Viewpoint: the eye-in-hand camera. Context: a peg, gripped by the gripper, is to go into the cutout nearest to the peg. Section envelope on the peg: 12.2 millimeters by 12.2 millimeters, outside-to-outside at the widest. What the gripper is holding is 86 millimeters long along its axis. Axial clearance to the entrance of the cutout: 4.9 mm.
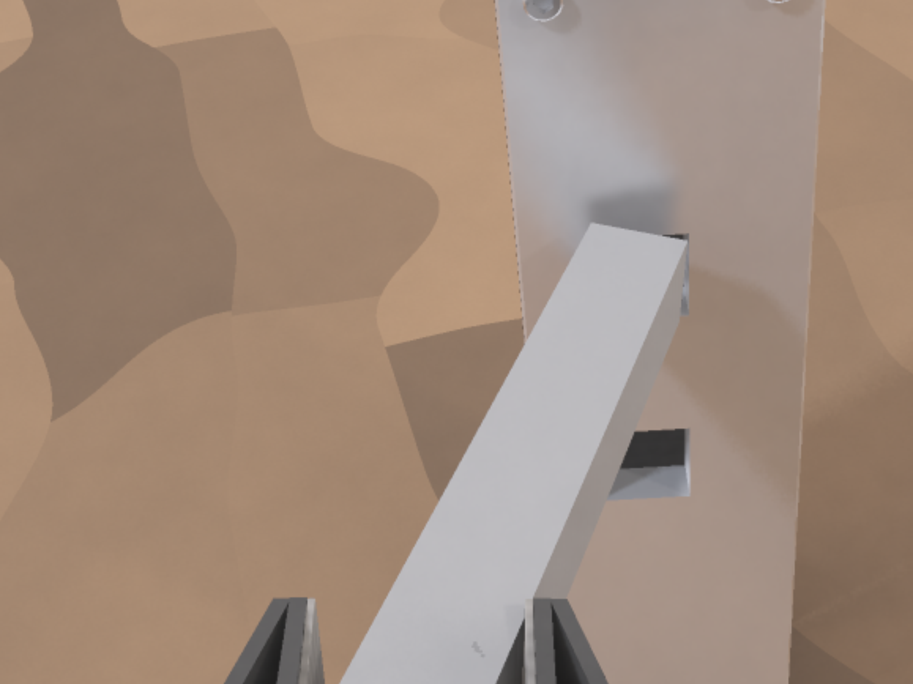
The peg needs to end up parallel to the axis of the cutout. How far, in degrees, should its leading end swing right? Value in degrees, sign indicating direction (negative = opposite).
-18
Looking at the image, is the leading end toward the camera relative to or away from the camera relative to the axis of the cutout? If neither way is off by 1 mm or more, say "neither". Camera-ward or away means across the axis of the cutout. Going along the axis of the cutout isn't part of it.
Toward
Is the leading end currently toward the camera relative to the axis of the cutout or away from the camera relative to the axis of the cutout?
Toward
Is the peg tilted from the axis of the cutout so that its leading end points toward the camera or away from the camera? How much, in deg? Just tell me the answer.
5° away
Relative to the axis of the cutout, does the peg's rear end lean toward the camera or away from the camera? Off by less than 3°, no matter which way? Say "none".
Toward
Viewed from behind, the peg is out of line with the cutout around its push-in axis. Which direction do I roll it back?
Counterclockwise
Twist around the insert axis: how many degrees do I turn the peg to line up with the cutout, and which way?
5°, counterclockwise
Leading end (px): (635, 272)
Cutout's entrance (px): (638, 278)
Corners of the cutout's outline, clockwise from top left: (585, 240), (688, 233), (689, 315), (590, 321)
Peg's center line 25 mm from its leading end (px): (580, 389)
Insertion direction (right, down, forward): [0.02, -0.58, 0.82]
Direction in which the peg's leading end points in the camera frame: [0.34, -0.52, 0.78]
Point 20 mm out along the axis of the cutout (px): (652, 376)
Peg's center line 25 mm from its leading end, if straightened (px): (653, 402)
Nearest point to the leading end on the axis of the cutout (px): (641, 301)
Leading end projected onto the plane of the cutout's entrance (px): (632, 250)
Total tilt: 19°
